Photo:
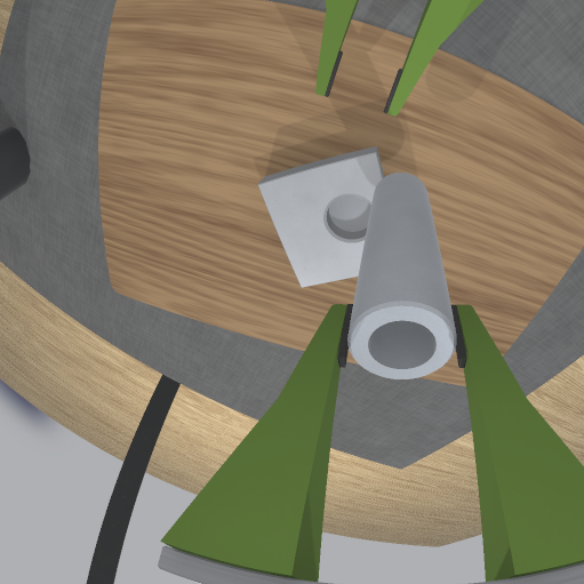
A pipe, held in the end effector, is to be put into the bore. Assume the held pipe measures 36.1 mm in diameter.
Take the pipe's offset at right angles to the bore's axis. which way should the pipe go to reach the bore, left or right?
left
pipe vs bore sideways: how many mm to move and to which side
33.8 mm, left
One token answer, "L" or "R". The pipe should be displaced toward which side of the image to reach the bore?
L
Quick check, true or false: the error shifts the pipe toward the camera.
True
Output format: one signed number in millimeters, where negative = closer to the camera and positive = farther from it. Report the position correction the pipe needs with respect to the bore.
26.6
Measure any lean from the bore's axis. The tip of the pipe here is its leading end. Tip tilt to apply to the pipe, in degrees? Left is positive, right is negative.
+2°
